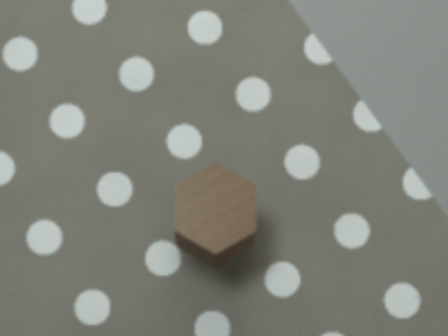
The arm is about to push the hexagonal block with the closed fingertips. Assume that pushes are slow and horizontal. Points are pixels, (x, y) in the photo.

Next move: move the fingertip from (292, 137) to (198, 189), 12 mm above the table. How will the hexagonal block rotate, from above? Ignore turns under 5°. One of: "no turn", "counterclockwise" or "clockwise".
counterclockwise
